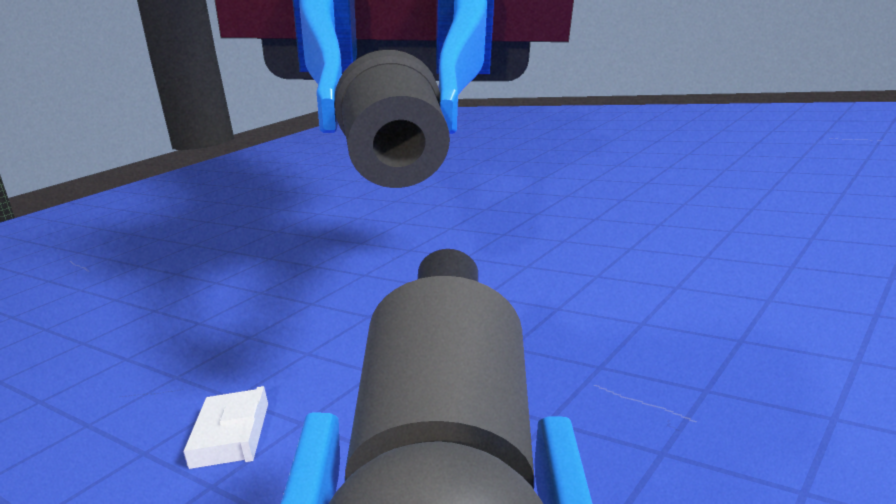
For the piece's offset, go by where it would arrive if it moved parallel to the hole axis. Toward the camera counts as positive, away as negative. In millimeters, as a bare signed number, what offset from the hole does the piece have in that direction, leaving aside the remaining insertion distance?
-4

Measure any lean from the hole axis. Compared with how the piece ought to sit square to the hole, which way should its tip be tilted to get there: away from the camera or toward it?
Toward it

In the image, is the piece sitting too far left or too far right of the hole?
Right

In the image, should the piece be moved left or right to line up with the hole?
Left

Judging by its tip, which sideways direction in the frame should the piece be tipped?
Left

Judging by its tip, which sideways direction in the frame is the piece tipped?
Right
